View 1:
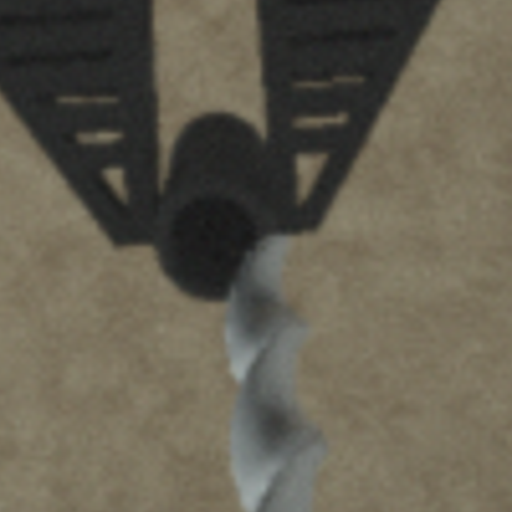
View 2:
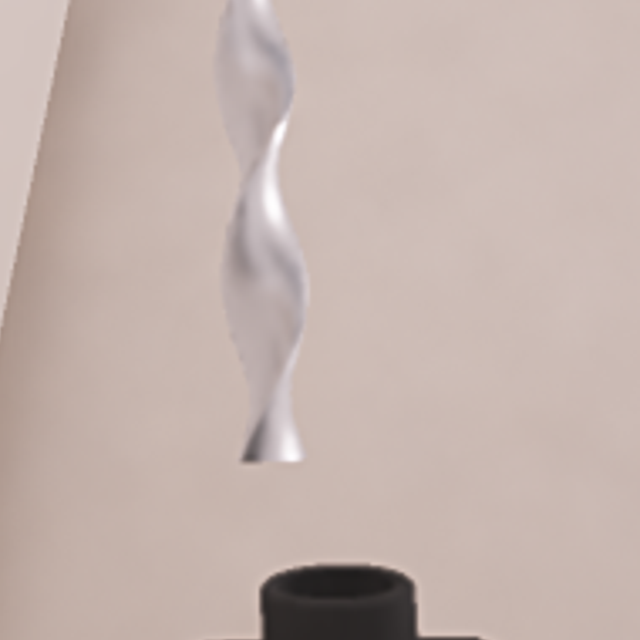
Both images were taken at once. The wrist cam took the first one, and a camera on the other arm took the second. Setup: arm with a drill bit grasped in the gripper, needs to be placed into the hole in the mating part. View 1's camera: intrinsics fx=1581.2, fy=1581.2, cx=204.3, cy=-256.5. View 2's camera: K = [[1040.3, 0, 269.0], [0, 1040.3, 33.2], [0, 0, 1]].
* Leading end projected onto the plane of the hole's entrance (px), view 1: (260, 237)
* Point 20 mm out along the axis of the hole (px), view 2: (326, 340)
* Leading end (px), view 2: (273, 460)
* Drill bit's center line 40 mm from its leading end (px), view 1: (283, 474)
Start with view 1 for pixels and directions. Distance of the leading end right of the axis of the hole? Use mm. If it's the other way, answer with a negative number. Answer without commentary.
5
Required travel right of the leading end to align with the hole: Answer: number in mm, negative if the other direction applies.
-5
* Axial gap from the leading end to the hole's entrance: 10 mm
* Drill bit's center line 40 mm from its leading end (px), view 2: (253, 38)
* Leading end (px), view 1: (261, 265)
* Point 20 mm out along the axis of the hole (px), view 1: (210, 302)
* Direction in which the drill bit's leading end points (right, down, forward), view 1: [-0.01, -0.09, 1.00]
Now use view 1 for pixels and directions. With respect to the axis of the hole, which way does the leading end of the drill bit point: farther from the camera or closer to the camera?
Closer
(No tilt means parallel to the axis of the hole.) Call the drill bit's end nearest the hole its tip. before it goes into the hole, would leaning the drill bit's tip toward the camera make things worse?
yes
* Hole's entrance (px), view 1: (214, 242)
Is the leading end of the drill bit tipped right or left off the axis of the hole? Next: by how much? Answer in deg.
Left, 2°
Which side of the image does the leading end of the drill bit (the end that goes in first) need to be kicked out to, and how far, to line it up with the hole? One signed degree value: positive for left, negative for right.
-2°
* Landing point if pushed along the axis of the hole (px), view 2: (276, 583)
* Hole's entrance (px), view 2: (337, 581)
